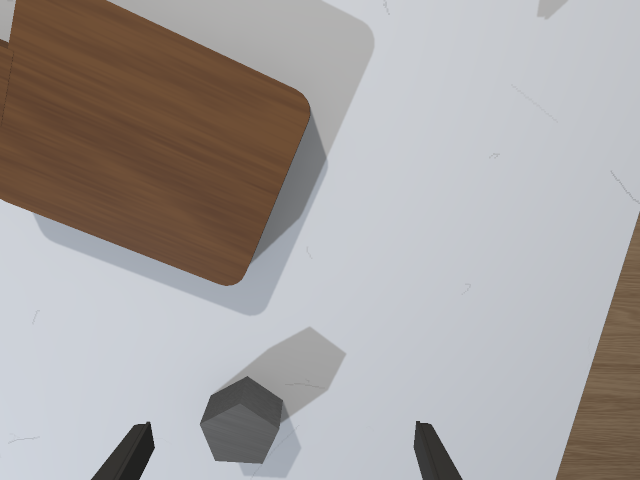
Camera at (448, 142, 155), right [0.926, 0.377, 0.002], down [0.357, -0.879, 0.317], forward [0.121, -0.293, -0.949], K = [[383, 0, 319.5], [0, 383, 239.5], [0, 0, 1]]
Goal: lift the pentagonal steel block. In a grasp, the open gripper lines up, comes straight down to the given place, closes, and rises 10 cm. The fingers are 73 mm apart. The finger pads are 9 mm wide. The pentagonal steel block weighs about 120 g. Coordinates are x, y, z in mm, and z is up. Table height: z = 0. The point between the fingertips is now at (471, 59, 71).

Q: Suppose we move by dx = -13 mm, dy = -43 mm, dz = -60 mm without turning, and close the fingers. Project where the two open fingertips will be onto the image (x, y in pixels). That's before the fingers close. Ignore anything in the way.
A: (156, 390) and (316, 390)

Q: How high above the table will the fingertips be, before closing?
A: 11 mm

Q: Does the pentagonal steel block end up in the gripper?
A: No

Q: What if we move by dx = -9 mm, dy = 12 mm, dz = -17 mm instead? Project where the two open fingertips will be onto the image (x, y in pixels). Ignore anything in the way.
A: (155, 355) and (392, 354)
